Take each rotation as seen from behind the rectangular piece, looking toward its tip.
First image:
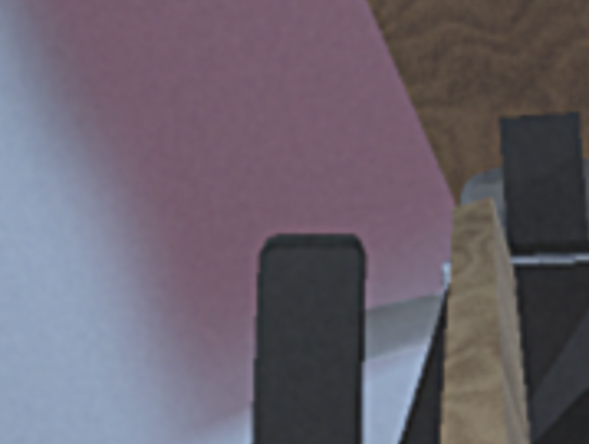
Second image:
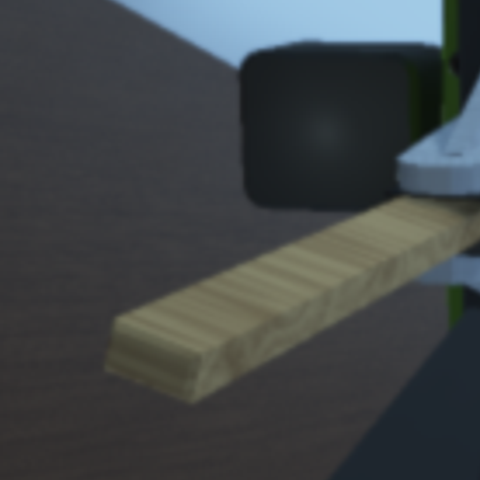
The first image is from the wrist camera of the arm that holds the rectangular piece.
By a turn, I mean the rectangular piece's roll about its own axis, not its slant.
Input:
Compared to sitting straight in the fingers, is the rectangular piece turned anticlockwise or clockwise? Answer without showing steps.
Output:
anticlockwise

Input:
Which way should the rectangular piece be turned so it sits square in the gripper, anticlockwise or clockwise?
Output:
clockwise
